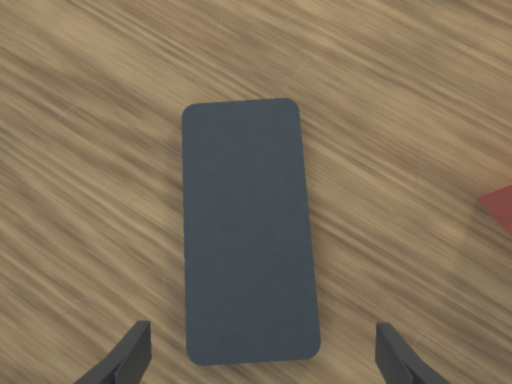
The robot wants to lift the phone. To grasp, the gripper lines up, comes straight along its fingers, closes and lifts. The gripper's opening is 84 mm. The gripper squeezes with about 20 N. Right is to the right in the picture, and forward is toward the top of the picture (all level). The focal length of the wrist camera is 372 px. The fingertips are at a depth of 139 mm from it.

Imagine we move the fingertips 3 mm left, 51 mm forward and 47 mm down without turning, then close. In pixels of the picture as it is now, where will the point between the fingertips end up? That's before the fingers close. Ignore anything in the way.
(257, 222)

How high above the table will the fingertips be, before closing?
7 mm

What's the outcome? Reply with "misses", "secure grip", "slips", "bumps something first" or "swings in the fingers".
secure grip
